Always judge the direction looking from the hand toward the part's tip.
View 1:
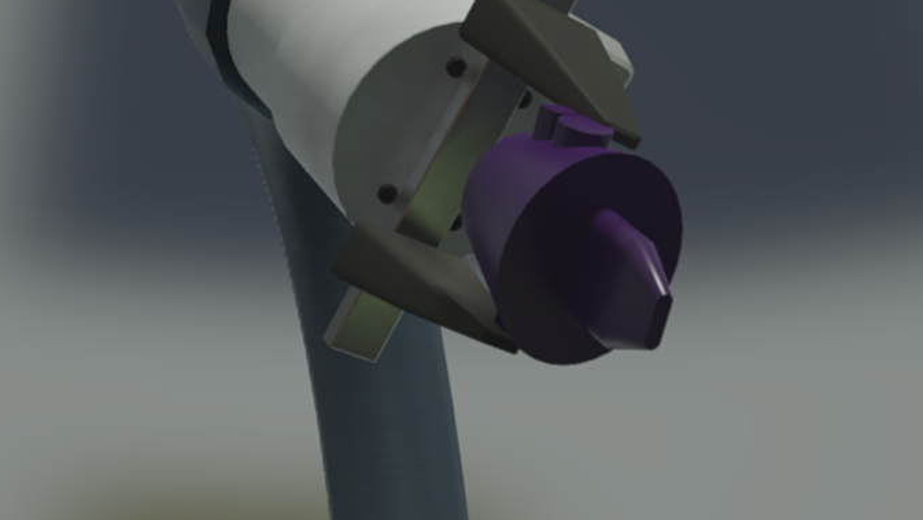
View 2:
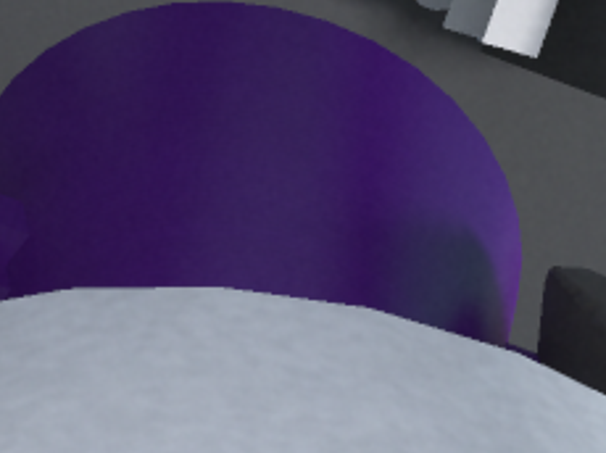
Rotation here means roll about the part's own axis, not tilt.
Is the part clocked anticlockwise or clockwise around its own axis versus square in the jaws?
Clockwise
